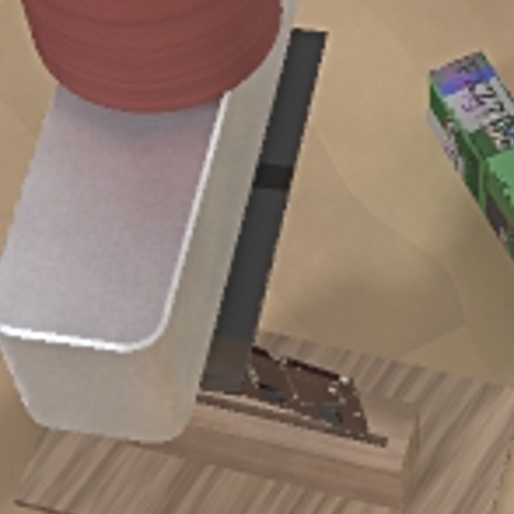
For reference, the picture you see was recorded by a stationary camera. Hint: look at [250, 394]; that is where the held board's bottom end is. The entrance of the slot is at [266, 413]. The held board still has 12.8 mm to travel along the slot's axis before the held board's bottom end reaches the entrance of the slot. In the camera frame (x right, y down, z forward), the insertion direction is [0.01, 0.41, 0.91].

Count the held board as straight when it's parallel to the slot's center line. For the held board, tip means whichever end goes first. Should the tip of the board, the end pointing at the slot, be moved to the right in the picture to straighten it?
No
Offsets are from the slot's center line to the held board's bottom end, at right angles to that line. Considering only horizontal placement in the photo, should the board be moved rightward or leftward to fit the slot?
It should be moved rightward.
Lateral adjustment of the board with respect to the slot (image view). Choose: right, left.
Right
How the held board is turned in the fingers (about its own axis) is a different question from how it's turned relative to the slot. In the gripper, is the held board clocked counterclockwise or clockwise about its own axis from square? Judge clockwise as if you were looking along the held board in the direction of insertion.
clockwise
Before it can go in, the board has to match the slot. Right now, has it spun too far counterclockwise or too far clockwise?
clockwise
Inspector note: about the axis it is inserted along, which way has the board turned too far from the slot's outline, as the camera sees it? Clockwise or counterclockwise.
clockwise
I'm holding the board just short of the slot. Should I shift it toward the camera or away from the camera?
I should shift it away from the camera.
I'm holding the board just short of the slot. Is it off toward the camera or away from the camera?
It's off toward the camera.
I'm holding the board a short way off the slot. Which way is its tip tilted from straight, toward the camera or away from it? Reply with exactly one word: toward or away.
away
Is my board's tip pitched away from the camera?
Yes.
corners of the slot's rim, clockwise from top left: [150, 380], [388, 437], [385, 447], [146, 390]
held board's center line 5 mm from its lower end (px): [247, 388]
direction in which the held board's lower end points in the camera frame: [0.07, 0.17, 0.98]
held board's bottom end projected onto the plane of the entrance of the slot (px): [255, 421]
